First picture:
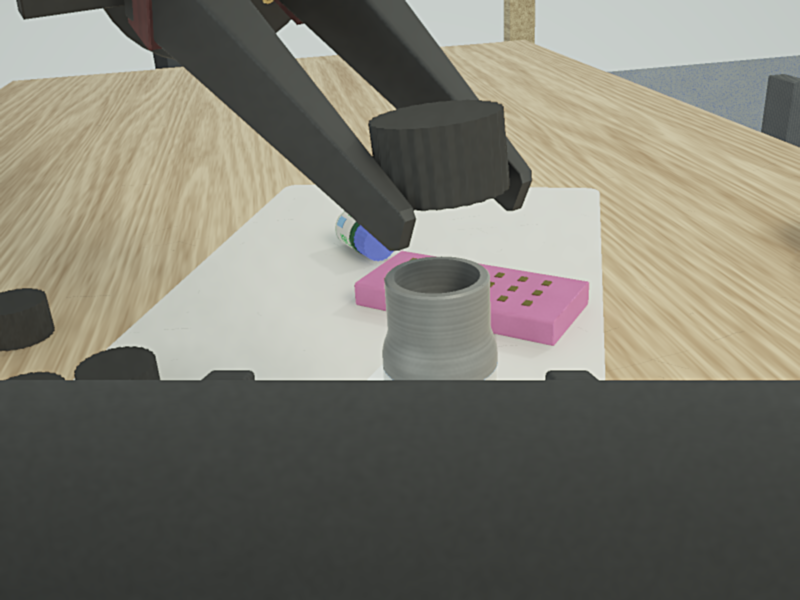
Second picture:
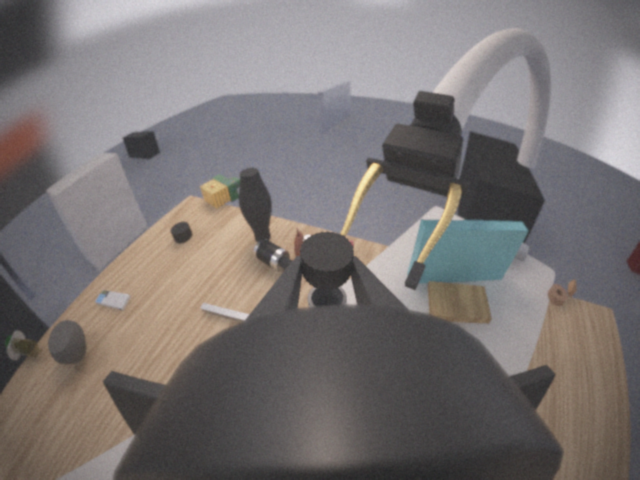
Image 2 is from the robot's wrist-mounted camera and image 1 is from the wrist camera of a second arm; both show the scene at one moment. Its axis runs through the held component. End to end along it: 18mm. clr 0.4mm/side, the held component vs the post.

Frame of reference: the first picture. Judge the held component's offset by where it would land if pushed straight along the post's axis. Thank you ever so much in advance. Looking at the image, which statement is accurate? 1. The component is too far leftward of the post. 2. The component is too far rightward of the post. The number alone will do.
2
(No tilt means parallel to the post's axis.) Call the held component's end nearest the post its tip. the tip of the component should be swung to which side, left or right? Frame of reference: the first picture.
left
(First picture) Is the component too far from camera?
No
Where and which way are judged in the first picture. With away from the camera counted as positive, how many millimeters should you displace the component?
3.4 mm
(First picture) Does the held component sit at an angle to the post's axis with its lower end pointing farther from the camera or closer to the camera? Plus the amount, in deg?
Closer, 2°
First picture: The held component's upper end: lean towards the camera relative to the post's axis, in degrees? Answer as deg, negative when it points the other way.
-2
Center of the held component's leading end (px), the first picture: [443, 190]
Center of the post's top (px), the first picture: [436, 275]
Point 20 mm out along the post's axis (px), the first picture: [434, 199]
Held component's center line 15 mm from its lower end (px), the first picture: [436, 128]
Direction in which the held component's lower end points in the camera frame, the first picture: [0.12, 0.91, 0.39]
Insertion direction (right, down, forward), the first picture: [0.05, 0.90, 0.42]
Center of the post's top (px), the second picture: [327, 297]
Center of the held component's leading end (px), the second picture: [326, 269]
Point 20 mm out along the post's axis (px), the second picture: [326, 278]
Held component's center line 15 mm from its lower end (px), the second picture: [327, 253]
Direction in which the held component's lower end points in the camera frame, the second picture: [0.00, 0.70, 0.71]
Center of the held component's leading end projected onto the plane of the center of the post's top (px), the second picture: [327, 292]
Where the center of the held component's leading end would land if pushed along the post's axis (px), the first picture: [446, 280]
